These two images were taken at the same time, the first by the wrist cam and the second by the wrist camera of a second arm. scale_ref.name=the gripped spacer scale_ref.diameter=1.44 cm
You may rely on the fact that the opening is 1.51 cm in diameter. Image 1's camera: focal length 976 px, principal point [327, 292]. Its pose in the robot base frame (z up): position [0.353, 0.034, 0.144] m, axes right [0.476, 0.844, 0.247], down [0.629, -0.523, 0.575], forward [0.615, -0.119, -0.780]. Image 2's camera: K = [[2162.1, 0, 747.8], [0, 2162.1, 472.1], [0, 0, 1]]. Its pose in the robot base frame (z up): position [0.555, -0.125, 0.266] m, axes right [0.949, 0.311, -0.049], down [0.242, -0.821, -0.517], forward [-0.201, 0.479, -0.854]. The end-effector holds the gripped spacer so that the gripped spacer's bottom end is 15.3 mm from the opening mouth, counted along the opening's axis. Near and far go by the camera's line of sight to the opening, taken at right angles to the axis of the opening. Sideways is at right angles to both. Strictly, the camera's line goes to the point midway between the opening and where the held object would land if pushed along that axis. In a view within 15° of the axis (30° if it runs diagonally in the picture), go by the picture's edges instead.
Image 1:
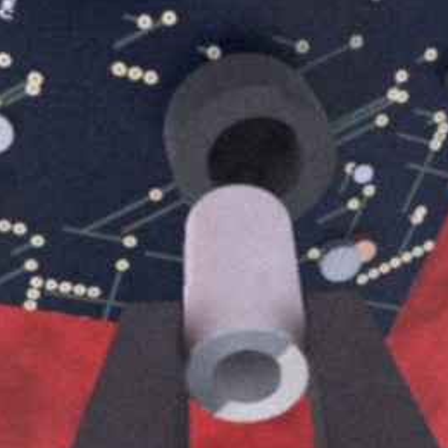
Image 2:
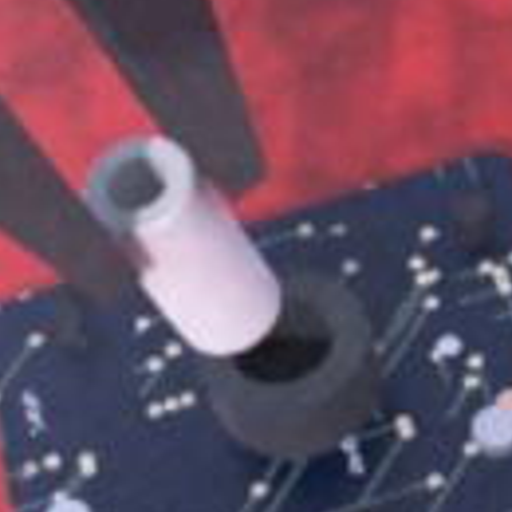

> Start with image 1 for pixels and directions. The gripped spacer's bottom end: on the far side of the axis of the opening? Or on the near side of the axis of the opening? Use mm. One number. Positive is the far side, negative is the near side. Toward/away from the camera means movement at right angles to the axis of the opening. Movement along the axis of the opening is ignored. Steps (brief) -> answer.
Image 1: tip at [238, 230], opening at [256, 162]
Image 2: tip at [229, 306], opening at [281, 340]
Let g be the gap along the axis, d the offset away from image 1's camera, and s the offset to the right in image 1
s ≈ -5.8 mm
In image 1 it looks 7.7 mm out along the axis: 0.5 g + 0.86 d + 0.03 s = 7.7
In image 2 it looks 6.7 mm out along the axis: 0.61 g - 0.66 d + 0.43 s = 6.7
Solving: g = 15.3 mm, d = 0.2 mm
Answer: +0.2
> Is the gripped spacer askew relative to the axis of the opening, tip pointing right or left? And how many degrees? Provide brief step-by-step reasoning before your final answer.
Tip at [238, 230]
30 mm back along its center line: [247, 373]
If it were straight, that would be at [285, 369]
The difference has a component of 36.9 px left
At about 8.85 px/mm, that's 36.9 / 8.85 = 4.2 mm
Its tail end leans asin(4.2 / 30) = 8° that way, so its tip points right
Answer: right, 8 degrees
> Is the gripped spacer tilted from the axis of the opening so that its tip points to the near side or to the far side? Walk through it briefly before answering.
If it were straight, the gripped spacer would be seen about 34° from end-on
It's seen about 33° from end-on
Its tail end leans 34 - 33 = 1° to the near side, so its tip points to the far side
Answer: far side
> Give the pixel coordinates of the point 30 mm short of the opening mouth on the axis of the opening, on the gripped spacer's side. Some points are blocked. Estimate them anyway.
[301, 274]
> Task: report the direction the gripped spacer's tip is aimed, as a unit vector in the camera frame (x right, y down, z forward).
[-0.10, -0.59, 0.80]
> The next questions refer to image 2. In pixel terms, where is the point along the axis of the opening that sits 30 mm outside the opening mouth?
[227, 209]
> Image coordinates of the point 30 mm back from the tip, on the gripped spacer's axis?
[139, 186]
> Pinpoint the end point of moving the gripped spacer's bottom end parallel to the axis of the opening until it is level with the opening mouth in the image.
[256, 370]
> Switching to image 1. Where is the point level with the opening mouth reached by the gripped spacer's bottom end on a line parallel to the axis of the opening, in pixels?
[220, 177]
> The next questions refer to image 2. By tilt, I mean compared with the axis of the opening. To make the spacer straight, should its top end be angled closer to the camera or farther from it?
It should be angled farther from the camera.
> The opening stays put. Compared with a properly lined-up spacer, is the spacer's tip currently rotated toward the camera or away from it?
The tip is rotated 2° away from the camera.
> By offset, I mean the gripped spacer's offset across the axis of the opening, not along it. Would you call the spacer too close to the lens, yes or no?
Yes
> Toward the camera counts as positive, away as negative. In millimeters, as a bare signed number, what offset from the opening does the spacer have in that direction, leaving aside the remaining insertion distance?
3.3
